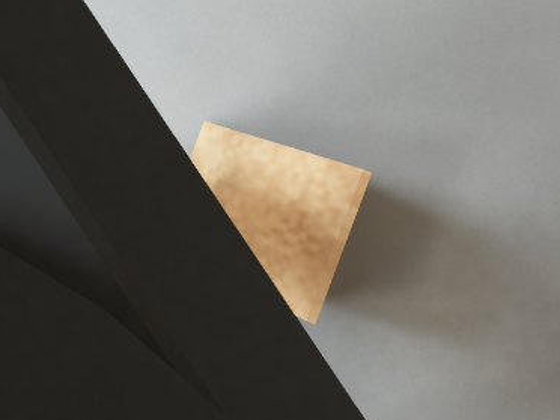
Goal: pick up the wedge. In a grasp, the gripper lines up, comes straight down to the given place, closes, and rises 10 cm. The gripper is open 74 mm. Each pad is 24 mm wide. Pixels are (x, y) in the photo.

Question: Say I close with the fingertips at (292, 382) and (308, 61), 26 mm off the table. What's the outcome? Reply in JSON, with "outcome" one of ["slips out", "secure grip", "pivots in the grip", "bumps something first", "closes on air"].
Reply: {"outcome": "secure grip"}
